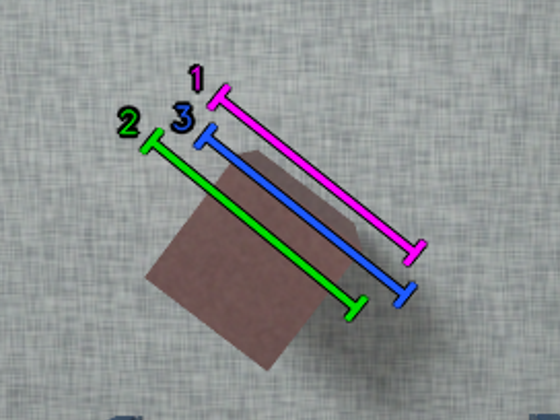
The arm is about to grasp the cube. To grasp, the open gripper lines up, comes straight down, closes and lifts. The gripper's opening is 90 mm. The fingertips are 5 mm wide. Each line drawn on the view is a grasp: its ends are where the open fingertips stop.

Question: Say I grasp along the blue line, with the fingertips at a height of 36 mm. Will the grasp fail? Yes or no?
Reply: No
